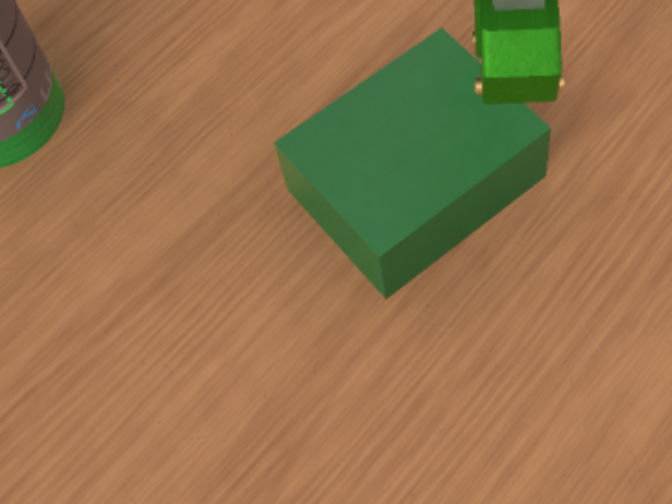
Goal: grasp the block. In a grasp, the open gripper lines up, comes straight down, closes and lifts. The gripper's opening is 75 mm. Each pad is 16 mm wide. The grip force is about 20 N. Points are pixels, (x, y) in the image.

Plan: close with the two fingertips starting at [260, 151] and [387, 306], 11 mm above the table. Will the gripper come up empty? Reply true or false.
false
